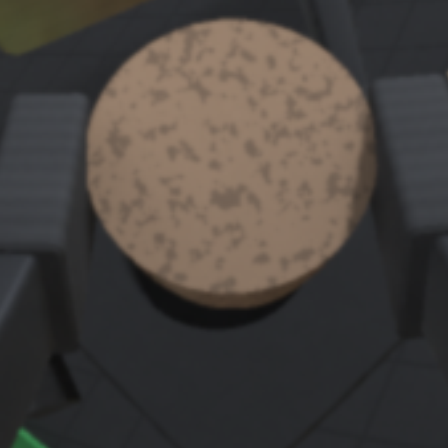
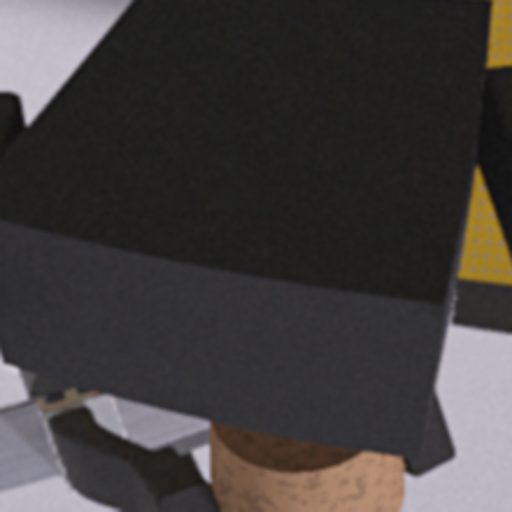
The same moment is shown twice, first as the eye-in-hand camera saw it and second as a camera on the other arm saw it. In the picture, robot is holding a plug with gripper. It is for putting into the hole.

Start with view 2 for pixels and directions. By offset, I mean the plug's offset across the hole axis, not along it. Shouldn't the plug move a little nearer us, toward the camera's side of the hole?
Yes
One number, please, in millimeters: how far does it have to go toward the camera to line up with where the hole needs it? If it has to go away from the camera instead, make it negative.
+2 mm
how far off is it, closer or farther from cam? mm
farther, 2 mm
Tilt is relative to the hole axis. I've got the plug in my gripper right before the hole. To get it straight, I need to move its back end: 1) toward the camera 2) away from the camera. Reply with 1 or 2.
2
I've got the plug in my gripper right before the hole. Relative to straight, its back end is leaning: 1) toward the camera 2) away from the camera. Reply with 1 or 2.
1
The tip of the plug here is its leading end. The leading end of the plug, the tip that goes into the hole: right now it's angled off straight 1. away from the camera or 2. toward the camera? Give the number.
1
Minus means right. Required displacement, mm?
2 mm
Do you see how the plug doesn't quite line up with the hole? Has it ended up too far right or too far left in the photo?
It's ended up too far right.
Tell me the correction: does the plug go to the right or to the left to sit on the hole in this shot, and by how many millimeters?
To the left, 2 millimeters
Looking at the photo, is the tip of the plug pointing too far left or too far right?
It's pointing too far left.
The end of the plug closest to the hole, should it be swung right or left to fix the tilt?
It should be swung right.
